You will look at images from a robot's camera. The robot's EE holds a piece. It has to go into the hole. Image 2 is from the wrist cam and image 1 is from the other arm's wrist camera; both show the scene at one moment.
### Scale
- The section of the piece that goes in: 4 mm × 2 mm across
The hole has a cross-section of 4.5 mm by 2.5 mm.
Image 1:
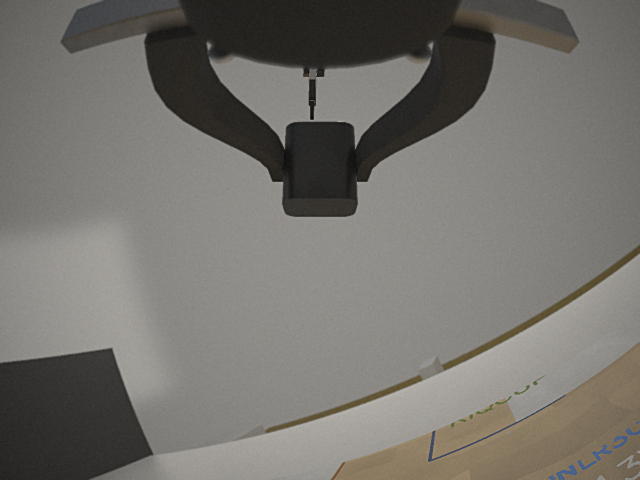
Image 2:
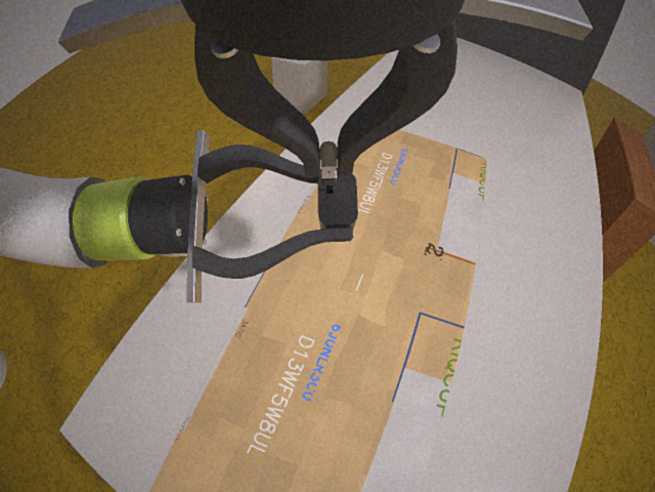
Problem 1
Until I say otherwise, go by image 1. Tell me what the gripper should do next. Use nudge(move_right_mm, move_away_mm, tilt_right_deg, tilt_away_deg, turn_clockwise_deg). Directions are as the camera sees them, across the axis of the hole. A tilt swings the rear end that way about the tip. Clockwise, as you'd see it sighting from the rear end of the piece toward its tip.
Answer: nudge(0.0, 0.0, 0, 0, 0)
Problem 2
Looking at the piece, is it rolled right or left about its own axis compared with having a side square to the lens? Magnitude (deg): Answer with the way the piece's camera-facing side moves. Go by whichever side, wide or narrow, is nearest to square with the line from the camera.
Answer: Can't tell exactly from this view: somewhere between 26 degrees left and 25 degrees right. A closer look or another angle would help.
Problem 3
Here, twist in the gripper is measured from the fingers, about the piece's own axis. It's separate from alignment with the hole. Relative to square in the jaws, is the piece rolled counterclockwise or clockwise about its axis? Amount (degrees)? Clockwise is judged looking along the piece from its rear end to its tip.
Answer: Can't tell exactly from this view: probably between 11 degrees clockwise and 25 degrees counterclockwise. A closer look or another angle would help.
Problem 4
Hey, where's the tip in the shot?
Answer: (312, 118)
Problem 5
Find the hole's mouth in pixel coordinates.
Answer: (311, 129)
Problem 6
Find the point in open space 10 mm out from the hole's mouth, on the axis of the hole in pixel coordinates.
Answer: (312, 112)
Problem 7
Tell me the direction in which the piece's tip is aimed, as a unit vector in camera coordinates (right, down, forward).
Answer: [0.00, 0.97, -0.26]
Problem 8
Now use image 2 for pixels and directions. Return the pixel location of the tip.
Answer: (329, 188)
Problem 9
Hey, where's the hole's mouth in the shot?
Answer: (329, 191)
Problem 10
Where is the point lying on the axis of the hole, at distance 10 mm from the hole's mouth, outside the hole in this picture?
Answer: (329, 186)
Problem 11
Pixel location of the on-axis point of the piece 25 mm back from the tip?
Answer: (329, 172)
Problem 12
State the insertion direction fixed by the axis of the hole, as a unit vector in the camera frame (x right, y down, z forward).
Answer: [0.01, 0.15, 0.99]
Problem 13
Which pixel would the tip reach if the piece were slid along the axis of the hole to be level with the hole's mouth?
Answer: (329, 191)
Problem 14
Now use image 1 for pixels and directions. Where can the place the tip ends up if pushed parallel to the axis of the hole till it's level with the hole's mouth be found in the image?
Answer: (311, 129)
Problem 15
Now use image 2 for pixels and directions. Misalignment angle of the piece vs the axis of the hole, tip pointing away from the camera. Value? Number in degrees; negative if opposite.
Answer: 0
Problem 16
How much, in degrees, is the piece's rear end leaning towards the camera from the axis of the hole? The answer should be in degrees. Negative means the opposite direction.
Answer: 0
